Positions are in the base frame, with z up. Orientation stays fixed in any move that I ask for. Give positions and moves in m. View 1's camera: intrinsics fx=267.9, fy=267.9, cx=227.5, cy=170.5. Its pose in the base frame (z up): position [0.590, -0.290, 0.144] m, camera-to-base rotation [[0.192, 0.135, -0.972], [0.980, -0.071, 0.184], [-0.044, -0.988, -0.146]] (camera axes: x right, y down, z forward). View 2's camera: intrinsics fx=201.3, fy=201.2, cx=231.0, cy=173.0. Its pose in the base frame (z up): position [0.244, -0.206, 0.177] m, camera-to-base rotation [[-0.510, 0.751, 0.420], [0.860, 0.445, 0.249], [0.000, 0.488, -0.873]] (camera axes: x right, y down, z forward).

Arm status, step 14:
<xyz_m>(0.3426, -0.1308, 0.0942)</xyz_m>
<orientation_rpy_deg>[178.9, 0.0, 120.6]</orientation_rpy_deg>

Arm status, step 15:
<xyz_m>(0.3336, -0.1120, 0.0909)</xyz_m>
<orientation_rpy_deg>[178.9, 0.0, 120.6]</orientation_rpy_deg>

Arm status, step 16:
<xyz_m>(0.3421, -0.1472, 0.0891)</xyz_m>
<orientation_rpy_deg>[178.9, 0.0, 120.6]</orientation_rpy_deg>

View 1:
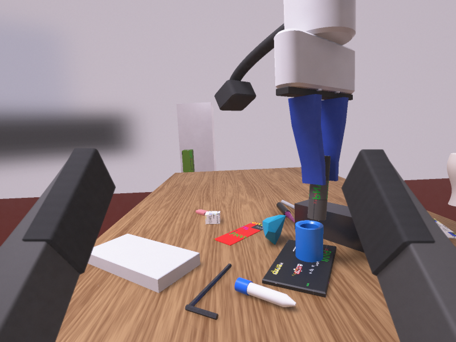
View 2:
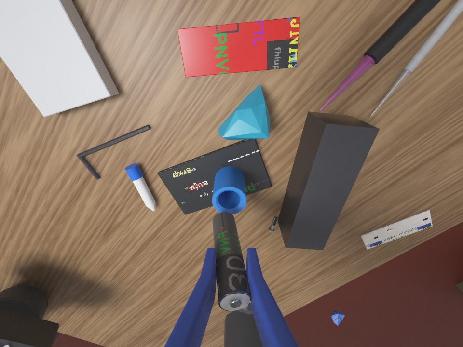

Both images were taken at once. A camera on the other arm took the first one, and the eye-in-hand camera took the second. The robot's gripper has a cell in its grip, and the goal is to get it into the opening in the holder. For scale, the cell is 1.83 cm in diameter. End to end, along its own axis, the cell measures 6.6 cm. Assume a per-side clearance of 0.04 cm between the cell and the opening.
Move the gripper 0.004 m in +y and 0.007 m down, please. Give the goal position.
(0.3421, -0.1432, 0.0821)
